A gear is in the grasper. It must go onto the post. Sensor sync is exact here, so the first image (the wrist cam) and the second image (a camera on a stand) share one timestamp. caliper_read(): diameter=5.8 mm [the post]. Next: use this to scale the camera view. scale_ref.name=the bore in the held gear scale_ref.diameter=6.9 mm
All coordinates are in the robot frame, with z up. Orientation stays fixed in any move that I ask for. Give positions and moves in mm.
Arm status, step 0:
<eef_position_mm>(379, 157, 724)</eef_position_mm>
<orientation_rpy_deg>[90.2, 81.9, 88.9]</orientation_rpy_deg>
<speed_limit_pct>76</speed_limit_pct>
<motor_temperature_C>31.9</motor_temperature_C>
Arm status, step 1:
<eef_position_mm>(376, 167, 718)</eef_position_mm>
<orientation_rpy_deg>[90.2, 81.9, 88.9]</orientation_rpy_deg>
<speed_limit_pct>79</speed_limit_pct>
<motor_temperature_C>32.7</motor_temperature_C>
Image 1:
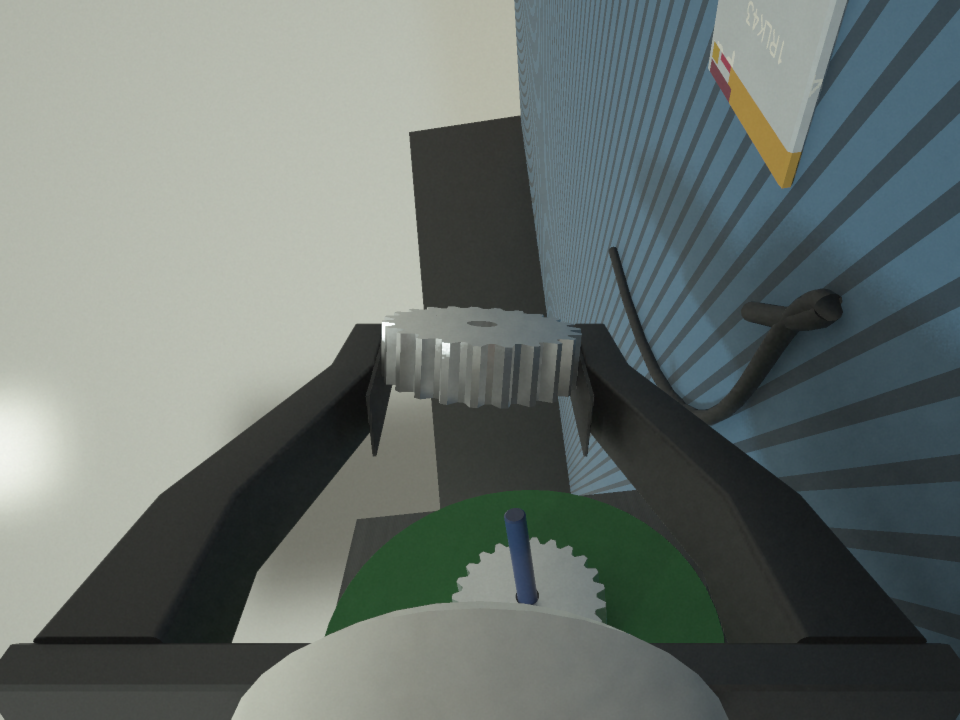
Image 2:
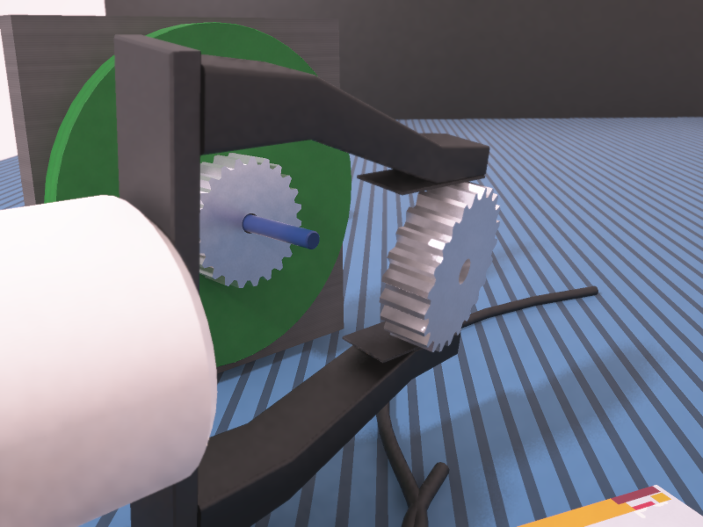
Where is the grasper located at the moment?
(376, 167, 718)
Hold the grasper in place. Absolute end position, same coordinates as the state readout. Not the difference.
(376, 167, 718)
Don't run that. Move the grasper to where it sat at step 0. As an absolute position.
(379, 157, 724)
